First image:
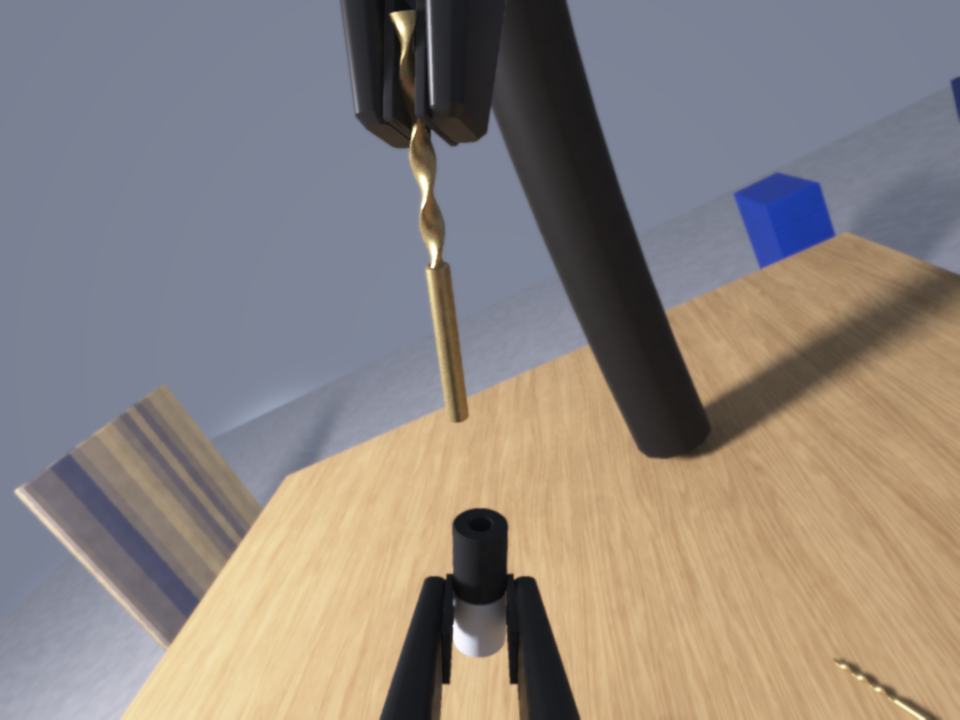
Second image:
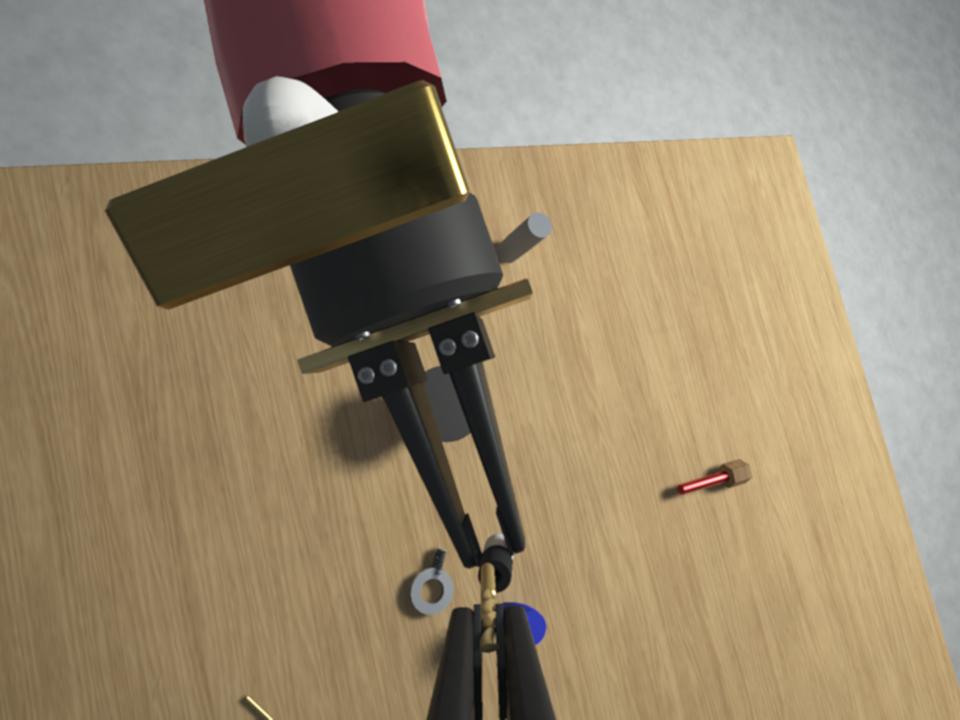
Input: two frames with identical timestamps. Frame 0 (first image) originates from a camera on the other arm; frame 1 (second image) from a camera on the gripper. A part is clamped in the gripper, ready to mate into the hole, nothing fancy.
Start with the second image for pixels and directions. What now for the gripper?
Tilt the part's tail end 3.2° to the left and 6.6° away from the viewer, pivoting on its leading end. Move the part 2.6 mm to the right and 12.6 mm away from the viewer. Then guide it straight in.
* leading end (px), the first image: (458, 418)
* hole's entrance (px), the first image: (480, 523)
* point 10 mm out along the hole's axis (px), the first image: (480, 481)
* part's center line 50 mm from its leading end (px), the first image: (414, 97)
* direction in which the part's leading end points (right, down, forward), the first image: [0.10, 0.91, 0.41]
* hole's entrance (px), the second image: (494, 576)
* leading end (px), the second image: (487, 569)
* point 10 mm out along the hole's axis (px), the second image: (492, 587)
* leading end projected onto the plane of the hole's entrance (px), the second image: (493, 538)
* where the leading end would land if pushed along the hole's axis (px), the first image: (459, 563)

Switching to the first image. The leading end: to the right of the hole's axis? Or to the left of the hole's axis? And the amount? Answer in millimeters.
left, 4.0 mm

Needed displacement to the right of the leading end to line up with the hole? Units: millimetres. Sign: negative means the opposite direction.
4.0
